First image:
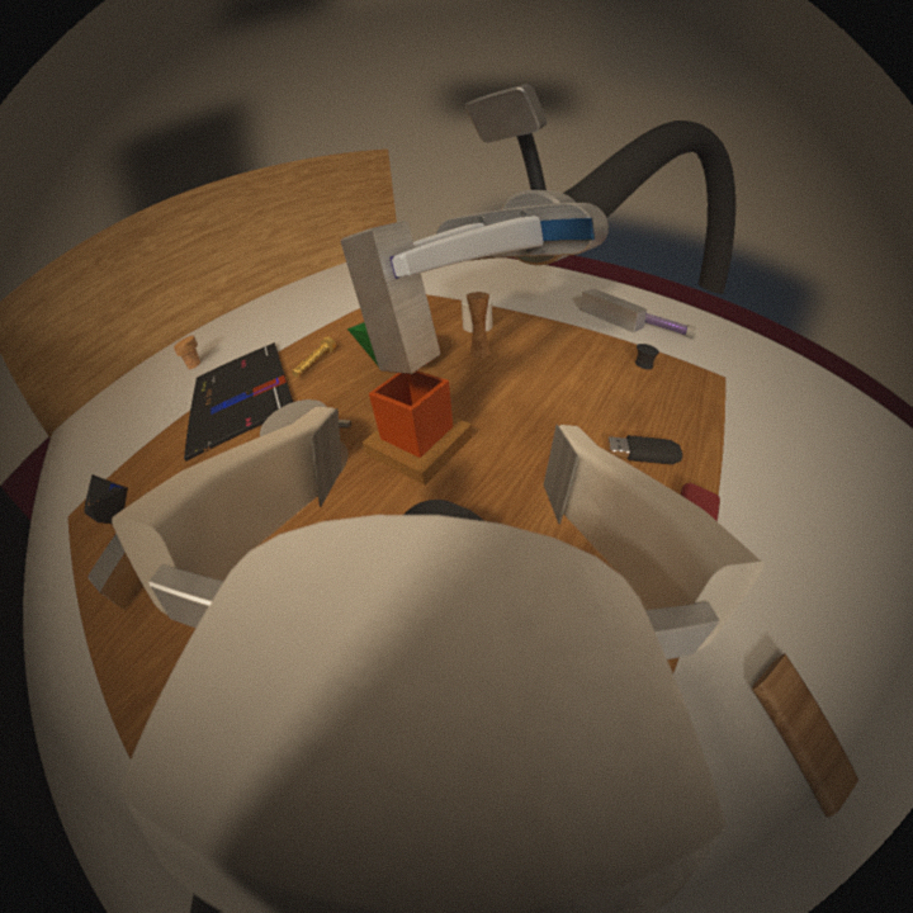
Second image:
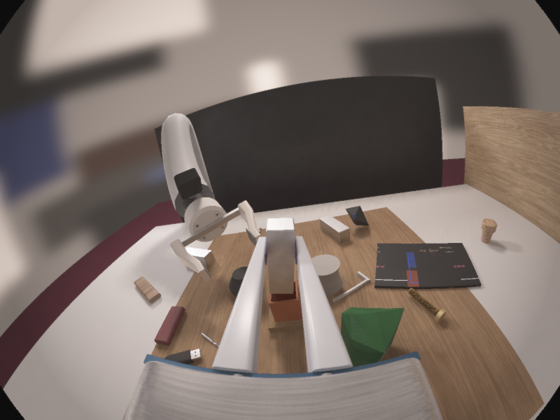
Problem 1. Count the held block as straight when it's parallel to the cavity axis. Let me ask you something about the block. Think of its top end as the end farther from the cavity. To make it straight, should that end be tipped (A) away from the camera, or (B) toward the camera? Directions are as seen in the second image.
A

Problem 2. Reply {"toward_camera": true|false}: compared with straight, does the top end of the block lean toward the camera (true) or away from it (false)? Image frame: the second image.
{"toward_camera": true}

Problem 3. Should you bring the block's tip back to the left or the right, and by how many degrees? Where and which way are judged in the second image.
The right, 10°

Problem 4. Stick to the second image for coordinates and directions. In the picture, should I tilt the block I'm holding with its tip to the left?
No

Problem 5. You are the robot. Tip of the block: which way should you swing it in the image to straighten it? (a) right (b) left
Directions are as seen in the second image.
a

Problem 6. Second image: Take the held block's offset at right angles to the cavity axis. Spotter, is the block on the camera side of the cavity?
Yes
